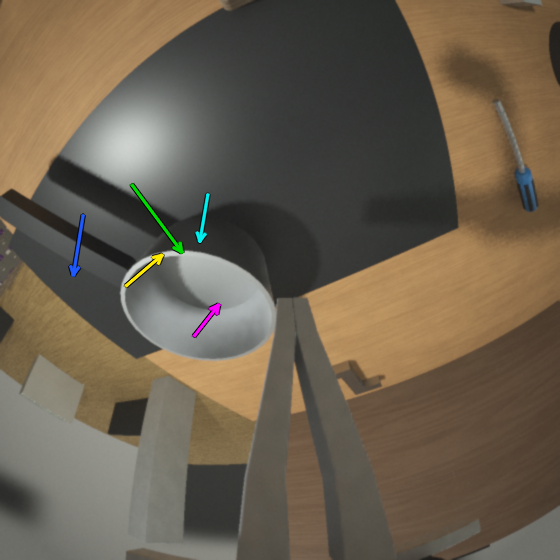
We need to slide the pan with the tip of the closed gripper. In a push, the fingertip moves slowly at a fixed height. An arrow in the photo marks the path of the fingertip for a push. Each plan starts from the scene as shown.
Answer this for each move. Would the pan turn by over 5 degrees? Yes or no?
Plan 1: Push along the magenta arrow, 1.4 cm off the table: Yes
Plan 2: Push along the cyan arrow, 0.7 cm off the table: No
